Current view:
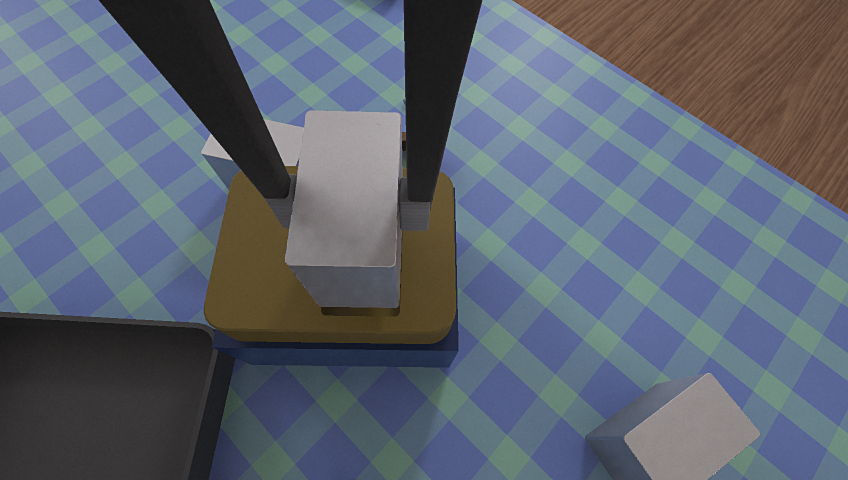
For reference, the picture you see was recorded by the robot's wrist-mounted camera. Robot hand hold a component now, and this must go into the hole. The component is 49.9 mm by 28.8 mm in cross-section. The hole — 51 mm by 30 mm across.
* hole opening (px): (364, 253)
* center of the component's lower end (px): (362, 241)
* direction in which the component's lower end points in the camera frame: [-0.03, 0.39, 0.92]
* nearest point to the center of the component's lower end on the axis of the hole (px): (360, 239)
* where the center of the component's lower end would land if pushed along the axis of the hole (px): (366, 255)
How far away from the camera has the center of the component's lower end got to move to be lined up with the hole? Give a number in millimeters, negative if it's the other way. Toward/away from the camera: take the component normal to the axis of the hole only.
+1.2
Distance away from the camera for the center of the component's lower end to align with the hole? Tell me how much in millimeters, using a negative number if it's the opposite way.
+1.2
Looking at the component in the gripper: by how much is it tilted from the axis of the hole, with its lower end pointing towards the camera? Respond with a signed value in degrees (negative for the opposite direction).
-1
